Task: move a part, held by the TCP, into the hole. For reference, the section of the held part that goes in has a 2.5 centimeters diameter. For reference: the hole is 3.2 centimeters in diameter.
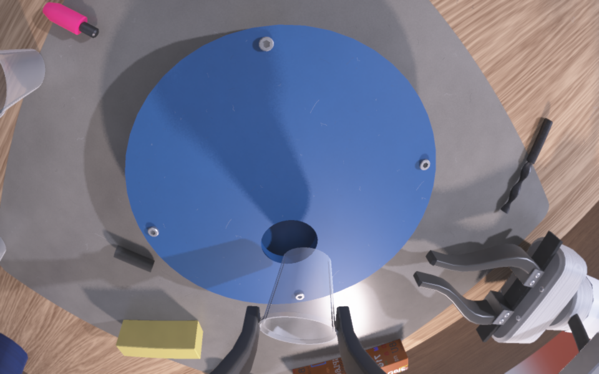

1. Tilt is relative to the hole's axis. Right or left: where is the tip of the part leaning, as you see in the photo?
right
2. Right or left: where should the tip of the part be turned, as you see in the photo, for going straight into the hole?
left
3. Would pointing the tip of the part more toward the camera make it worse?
Yes
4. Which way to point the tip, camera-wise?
Away from the camera.
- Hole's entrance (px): (289, 243)
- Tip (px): (307, 261)
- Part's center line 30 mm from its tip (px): (300, 313)
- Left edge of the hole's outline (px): (261, 247)
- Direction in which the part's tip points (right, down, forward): [0.12, -0.68, 0.72]
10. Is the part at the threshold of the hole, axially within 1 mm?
No
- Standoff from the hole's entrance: 16.0 mm
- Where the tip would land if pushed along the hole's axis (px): (302, 242)
